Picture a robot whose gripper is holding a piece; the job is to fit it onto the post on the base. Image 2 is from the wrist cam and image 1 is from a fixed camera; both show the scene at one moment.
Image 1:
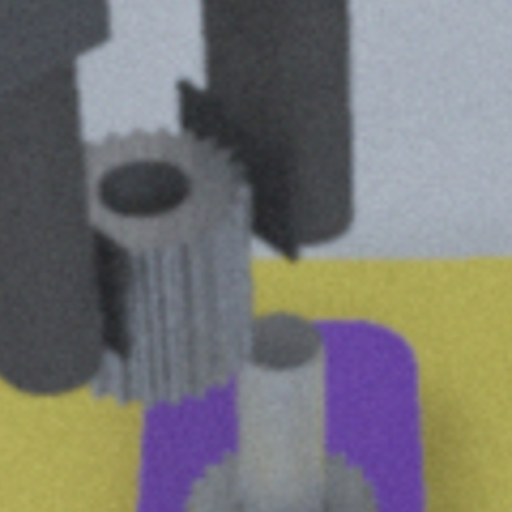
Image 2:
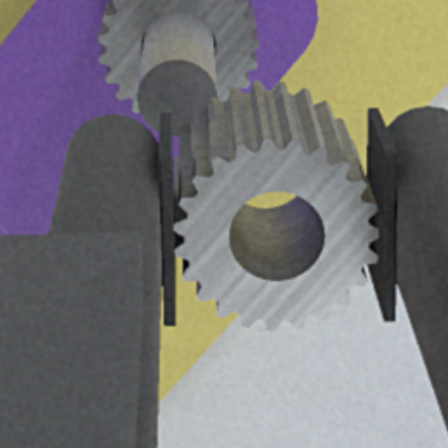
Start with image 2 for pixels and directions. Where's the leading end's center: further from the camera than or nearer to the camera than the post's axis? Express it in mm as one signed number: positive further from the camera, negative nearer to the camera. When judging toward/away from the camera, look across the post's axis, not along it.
10.6
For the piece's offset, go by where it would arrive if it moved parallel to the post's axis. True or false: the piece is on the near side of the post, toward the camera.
False
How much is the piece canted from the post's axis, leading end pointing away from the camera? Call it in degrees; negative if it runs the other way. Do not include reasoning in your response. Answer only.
-2
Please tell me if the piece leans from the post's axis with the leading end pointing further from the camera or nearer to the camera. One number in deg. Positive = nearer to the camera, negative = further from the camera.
2
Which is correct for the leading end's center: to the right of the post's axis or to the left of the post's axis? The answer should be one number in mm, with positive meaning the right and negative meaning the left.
11.2
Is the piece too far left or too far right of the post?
right
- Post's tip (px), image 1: (279, 341)
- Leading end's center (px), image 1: (154, 340)
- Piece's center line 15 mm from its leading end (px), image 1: (148, 245)
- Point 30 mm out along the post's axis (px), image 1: (277, 149)
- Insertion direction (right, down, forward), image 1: [-0.01, 0.83, 0.56]
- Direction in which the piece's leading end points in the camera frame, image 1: [0.01, 0.84, 0.55]
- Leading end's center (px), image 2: (265, 168)
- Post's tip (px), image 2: (177, 98)
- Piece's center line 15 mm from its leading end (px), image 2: (272, 209)
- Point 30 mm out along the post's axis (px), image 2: (175, 170)
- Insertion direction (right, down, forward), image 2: [0.03, -0.23, 0.97]
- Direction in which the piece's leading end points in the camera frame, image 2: [0.03, -0.25, 0.97]
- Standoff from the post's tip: 0.4 mm
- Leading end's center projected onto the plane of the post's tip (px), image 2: (265, 167)
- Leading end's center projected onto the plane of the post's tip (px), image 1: (155, 343)
